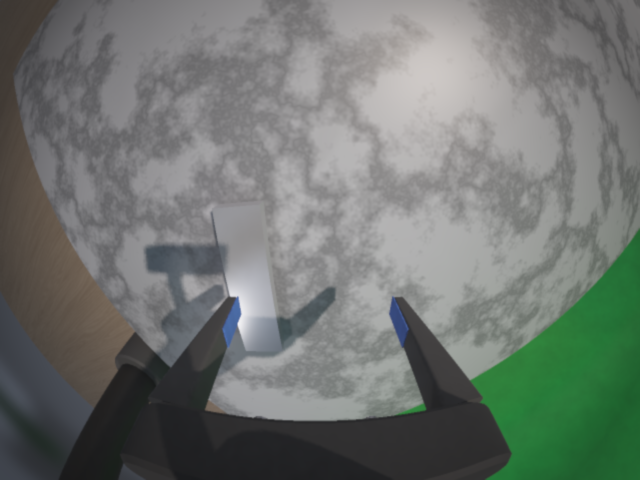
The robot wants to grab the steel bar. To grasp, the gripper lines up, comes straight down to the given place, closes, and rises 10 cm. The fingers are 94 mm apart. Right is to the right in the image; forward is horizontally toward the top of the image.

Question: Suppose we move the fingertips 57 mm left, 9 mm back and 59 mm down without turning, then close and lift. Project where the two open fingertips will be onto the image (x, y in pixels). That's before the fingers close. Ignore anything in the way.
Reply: (199, 271) and (303, 274)

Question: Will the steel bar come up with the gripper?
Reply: Yes
